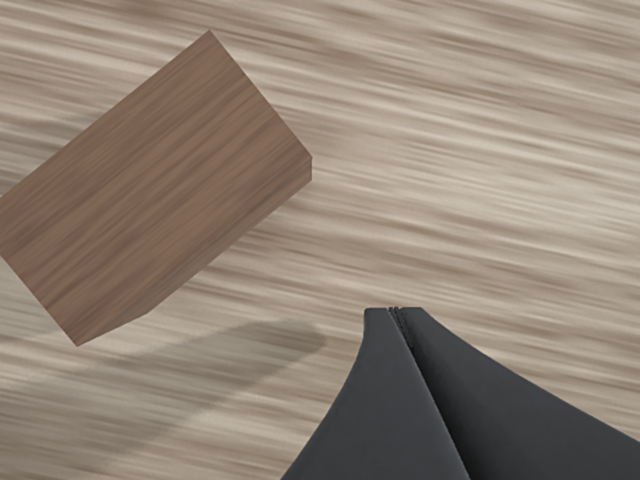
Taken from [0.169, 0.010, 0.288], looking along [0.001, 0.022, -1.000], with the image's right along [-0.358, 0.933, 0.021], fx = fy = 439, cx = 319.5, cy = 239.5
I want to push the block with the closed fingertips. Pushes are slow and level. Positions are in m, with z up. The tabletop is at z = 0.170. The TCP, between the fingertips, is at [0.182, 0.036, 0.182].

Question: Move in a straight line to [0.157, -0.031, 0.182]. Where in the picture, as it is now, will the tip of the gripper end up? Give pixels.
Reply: [165, 126]

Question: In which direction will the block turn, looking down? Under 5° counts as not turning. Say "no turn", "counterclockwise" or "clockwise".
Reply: counterclockwise
